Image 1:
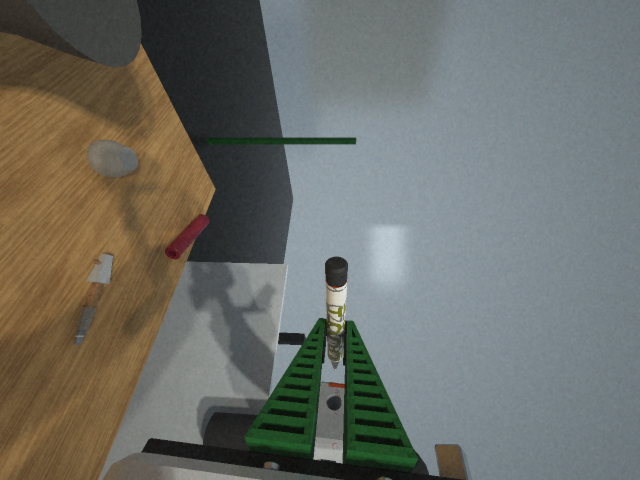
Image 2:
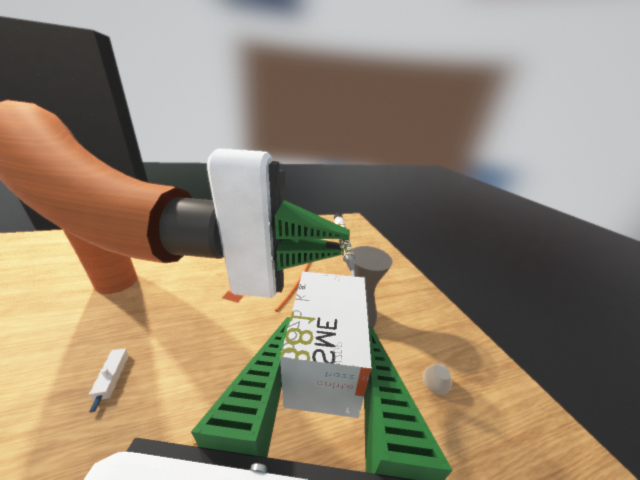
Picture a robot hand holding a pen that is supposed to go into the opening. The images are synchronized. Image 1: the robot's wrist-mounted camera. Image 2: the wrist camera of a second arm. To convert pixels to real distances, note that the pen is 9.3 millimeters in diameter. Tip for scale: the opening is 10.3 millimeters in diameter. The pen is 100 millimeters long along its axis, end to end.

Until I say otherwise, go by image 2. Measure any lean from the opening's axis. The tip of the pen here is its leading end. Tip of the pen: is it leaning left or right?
Right.
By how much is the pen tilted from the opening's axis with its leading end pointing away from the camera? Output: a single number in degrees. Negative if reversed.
-0.6
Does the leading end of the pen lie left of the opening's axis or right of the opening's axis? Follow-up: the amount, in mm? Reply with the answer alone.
9.9 mm right
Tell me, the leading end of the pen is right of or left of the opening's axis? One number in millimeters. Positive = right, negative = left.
9.9
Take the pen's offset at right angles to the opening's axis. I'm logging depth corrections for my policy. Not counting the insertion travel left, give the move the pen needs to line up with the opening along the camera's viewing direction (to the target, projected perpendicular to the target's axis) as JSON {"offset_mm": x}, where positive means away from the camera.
{"offset_mm": -1.4}
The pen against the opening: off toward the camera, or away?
away
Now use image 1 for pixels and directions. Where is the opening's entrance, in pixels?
(334, 401)
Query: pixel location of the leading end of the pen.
(334, 370)
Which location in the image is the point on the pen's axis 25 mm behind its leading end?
(335, 352)
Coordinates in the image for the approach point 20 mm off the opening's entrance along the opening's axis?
(335, 385)
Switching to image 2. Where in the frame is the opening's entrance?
(338, 293)
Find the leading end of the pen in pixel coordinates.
(353, 276)
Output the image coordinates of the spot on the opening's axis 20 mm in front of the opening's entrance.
(339, 274)
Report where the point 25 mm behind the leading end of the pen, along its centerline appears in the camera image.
(348, 256)
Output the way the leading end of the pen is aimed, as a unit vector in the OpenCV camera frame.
[0.05, 0.50, -0.87]
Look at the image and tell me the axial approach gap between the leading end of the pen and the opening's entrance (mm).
19.8
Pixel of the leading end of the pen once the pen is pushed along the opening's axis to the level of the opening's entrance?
(354, 296)
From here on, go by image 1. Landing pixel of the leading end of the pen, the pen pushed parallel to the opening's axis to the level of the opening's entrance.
(333, 386)
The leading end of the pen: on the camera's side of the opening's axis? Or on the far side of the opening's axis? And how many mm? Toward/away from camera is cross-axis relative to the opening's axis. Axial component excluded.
9.9 mm to the far side
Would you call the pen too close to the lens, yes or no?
No
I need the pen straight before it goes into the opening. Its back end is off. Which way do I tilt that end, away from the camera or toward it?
Away from the camera.
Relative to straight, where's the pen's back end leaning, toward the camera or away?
It's leaning toward the camera.
